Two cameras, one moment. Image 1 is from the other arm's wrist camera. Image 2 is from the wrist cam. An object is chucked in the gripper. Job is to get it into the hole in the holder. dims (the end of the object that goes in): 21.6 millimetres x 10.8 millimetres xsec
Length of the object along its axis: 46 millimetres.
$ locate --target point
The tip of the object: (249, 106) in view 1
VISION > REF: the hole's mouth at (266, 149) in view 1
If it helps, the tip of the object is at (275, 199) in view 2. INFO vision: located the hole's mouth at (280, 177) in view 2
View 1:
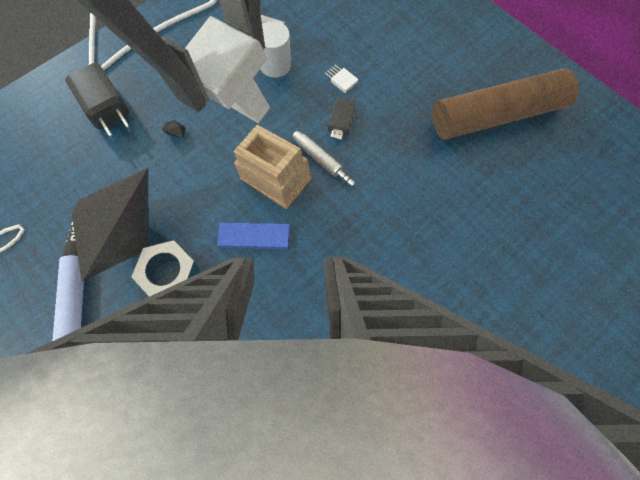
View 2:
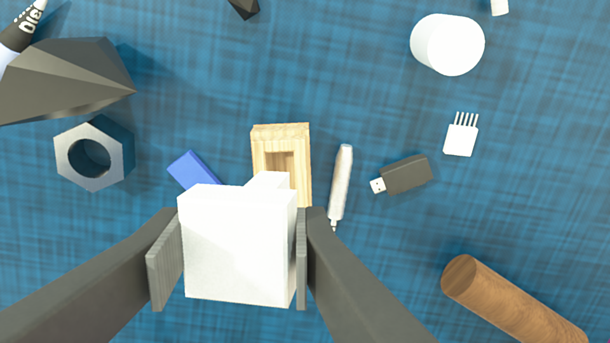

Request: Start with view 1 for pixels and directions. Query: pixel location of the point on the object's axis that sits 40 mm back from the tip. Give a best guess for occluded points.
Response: (218, 60)
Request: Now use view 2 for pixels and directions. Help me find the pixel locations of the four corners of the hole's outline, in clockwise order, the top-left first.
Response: (264, 153), (293, 151), (296, 201), (268, 202)
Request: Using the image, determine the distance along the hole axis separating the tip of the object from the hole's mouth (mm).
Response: 37.7 mm
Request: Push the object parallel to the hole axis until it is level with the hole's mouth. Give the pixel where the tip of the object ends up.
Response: (280, 171)
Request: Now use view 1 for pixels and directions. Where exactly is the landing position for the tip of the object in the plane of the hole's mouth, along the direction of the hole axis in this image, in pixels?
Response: (262, 147)
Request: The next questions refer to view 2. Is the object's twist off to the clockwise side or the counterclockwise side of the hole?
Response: clockwise
